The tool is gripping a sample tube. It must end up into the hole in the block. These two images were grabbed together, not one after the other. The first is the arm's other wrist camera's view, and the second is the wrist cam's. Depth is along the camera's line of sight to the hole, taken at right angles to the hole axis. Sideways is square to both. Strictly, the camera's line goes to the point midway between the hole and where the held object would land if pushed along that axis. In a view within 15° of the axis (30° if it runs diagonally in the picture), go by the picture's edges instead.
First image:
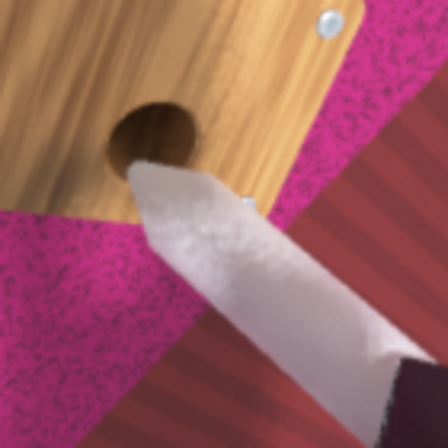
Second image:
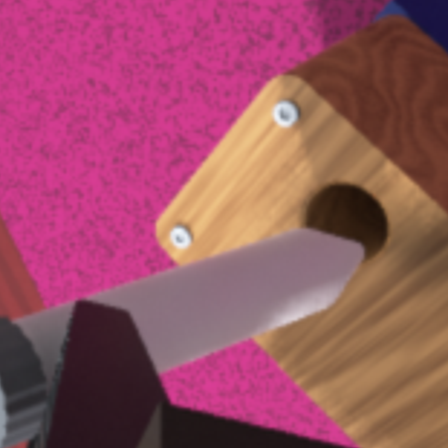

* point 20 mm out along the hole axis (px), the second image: (286, 274)
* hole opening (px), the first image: (153, 147)
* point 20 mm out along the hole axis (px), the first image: (207, 230)
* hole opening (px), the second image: (343, 225)
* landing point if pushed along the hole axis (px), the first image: (123, 150)
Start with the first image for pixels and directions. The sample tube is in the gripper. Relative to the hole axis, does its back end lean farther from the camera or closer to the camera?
farther
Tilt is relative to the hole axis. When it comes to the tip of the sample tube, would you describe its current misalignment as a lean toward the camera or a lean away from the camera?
Toward
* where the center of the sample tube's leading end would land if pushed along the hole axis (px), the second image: (369, 240)
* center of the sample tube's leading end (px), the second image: (355, 252)
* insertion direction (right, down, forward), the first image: [-0.43, -0.68, 0.59]
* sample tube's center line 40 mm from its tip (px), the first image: (326, 339)
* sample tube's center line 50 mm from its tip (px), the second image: (111, 339)
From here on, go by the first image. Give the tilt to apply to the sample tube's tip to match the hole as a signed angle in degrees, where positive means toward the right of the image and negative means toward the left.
+13°
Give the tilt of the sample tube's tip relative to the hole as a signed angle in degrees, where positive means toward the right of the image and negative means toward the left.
-13°
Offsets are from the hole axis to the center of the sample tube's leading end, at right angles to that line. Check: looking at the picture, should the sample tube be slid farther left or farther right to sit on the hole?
Farther right
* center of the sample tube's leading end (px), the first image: (136, 171)
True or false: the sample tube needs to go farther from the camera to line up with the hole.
True
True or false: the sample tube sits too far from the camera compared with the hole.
False
